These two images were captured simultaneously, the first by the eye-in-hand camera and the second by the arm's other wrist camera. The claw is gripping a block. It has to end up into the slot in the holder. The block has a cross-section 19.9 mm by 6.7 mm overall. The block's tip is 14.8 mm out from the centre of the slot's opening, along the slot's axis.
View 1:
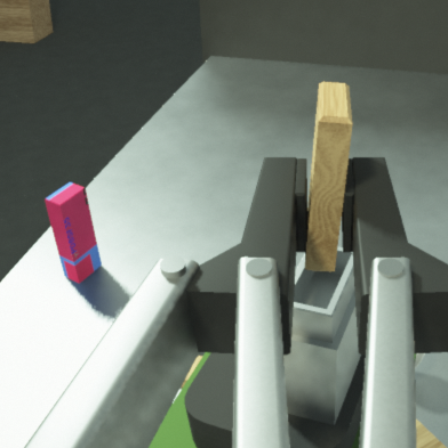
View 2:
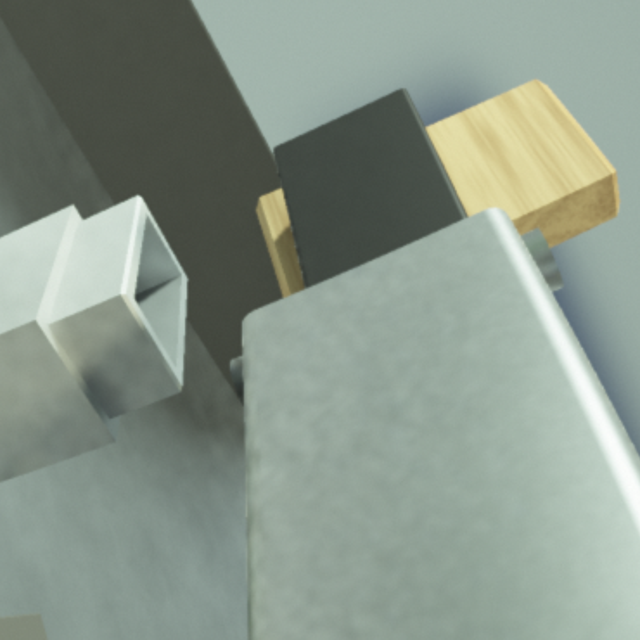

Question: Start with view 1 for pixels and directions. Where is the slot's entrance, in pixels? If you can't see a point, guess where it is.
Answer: [320, 275]

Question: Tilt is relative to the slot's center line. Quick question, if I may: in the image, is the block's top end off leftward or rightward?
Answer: It is off 4° rightward.

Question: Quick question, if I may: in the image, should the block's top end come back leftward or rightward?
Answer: It should come back 4° leftward.

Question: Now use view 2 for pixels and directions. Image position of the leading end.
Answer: [278, 272]

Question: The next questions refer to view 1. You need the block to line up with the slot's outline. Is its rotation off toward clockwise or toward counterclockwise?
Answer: It's off toward counterclockwise.

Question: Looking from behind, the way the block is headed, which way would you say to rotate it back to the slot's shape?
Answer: Clockwise.

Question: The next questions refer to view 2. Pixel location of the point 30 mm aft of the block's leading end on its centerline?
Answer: [516, 171]

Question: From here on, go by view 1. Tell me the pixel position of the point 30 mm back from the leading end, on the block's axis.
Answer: [331, 135]

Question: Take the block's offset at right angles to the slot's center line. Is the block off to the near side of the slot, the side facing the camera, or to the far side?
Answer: near

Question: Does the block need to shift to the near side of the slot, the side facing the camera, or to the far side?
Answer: far

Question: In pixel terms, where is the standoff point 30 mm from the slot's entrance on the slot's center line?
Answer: [322, 178]

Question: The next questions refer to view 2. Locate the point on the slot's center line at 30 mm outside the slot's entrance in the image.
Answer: [384, 184]

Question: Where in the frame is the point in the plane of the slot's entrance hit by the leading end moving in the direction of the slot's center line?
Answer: [163, 322]

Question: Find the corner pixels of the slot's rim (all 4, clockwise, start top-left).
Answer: [146, 212], [181, 274], [176, 368], [133, 298]

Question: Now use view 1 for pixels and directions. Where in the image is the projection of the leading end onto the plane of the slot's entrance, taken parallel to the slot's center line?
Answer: [319, 293]

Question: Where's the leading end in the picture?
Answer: [319, 247]

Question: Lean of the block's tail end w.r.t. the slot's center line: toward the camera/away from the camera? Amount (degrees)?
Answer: away, 1°

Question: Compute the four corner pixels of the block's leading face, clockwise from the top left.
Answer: [310, 225], [329, 226], [329, 271], [308, 270]

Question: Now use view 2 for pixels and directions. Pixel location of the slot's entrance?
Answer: [160, 285]
